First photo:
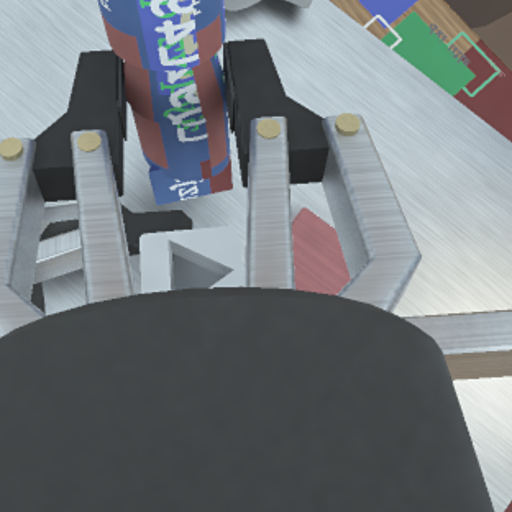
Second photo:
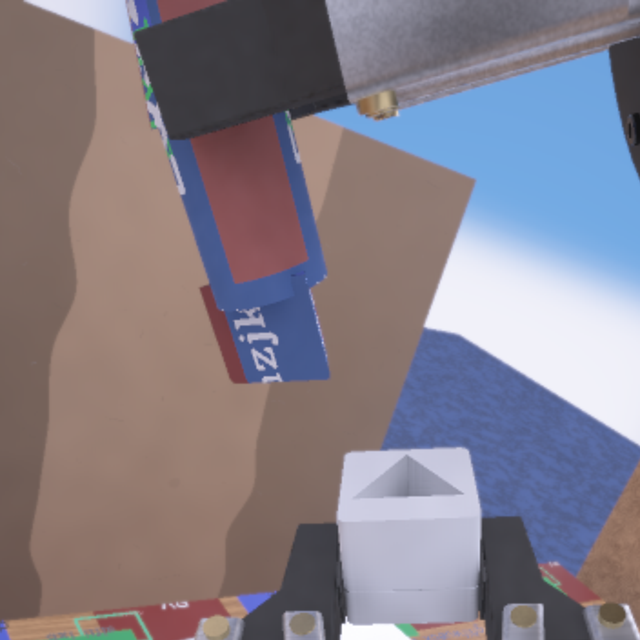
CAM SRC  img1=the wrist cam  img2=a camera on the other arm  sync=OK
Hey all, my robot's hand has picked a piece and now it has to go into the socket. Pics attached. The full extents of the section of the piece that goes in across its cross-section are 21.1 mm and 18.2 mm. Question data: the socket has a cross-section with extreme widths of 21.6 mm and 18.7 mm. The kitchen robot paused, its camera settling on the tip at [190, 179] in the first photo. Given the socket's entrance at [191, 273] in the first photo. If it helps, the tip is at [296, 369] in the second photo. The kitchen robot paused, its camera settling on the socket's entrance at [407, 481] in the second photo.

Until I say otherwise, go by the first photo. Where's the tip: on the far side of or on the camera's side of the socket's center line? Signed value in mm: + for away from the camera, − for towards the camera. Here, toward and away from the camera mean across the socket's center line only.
+19

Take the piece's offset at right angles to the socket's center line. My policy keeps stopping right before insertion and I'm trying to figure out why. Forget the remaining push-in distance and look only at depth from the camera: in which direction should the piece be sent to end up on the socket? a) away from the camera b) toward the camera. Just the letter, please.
b

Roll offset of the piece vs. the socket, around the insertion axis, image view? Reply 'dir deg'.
cw 23

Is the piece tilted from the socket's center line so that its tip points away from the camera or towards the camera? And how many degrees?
Towards, 9°
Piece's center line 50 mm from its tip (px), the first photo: [170, 59]
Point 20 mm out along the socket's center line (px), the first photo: [186, 253]
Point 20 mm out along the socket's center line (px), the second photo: [404, 383]
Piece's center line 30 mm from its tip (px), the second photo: [245, 191]
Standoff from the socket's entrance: 23 mm
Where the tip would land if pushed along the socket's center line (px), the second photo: [309, 478]
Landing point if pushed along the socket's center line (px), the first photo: [195, 207]

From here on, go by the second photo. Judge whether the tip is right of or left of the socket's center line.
Left

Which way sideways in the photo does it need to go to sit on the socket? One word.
right
